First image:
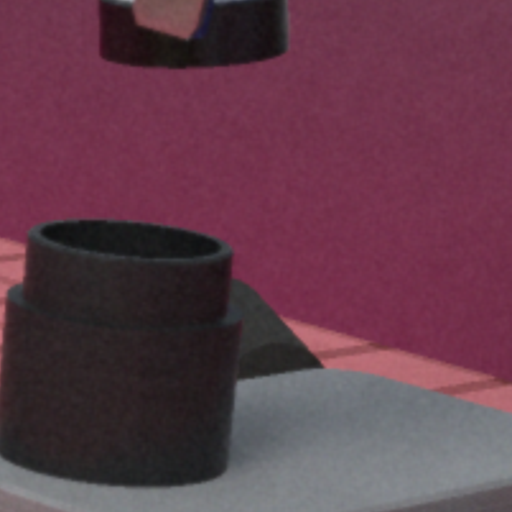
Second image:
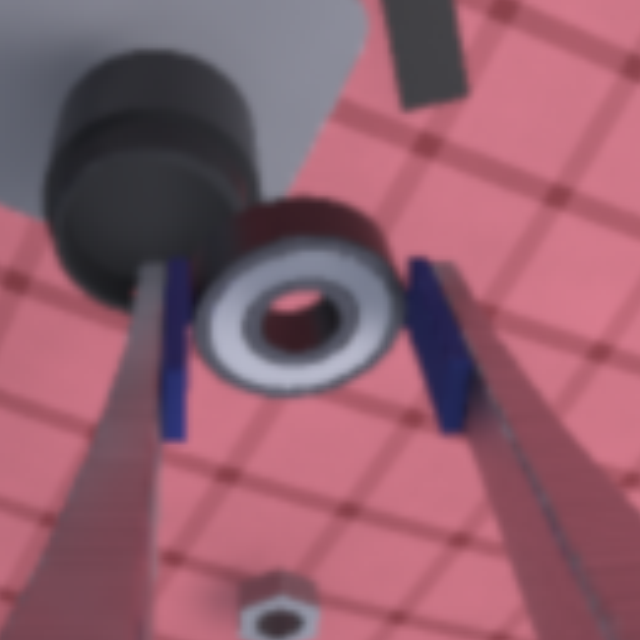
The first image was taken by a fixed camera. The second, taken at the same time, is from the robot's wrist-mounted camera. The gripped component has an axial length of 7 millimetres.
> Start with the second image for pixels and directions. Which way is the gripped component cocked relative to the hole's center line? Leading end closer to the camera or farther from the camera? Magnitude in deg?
closer, 6°
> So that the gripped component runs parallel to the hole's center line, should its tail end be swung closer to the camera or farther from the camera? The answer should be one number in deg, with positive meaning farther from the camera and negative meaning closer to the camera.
-6
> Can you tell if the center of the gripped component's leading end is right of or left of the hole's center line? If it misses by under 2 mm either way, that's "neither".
right
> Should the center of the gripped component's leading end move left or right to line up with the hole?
left
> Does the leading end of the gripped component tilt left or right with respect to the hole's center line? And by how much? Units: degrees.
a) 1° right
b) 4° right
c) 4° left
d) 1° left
c
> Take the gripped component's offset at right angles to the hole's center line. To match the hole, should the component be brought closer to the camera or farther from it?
Farther
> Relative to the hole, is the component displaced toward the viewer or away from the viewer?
Toward the viewer
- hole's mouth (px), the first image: (130, 239)
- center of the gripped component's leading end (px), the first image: (194, 51)
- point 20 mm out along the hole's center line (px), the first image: (145, 79)
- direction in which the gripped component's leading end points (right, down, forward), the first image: [0.04, 0.95, 0.29]
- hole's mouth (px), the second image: (150, 238)
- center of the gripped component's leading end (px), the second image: (290, 279)
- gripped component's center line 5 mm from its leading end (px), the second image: (297, 310)
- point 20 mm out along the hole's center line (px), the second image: (145, 328)
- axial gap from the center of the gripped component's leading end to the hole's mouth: 27 mm
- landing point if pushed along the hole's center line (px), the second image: (275, 162)
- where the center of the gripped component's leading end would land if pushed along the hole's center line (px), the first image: (172, 272)
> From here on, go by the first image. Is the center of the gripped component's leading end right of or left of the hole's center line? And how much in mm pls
right, 5 mm
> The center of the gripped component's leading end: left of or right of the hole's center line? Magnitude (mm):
right, 5 mm
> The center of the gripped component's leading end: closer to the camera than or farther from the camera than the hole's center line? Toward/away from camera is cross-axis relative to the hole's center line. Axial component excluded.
closer
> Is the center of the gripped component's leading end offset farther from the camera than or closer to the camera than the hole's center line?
closer
